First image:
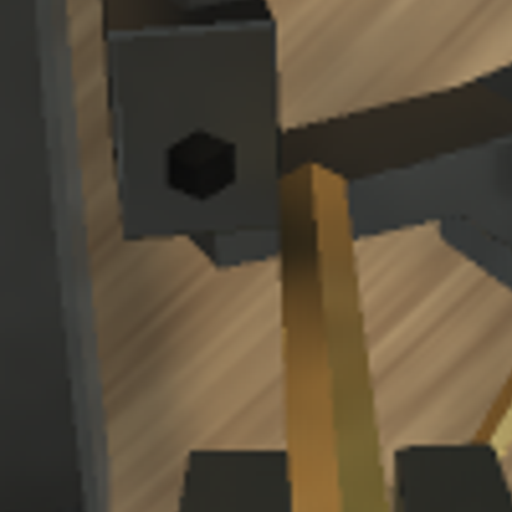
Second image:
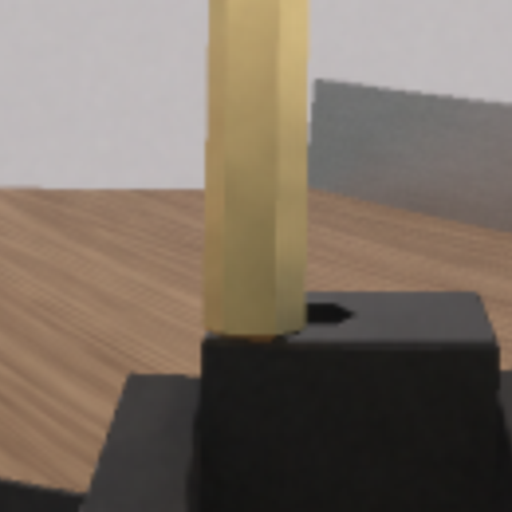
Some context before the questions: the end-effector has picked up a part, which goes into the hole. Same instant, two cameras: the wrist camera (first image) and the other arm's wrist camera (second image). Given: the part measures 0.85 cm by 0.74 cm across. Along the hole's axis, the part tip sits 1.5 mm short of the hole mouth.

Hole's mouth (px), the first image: x=201, y=165
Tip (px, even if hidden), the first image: x=310, y=194
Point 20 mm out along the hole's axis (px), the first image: x=220, y=238
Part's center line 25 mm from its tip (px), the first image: x=319, y=295
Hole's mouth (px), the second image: x=309, y=313
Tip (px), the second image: x=253, y=333
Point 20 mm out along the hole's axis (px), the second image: x=313, y=105
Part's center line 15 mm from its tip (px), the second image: x=256, y=159
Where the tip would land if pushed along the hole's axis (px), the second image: x=253, y=350
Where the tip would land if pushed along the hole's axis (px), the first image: x=308, y=189

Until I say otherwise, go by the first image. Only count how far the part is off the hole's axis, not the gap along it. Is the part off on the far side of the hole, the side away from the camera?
Yes

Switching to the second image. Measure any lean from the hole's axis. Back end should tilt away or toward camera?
toward
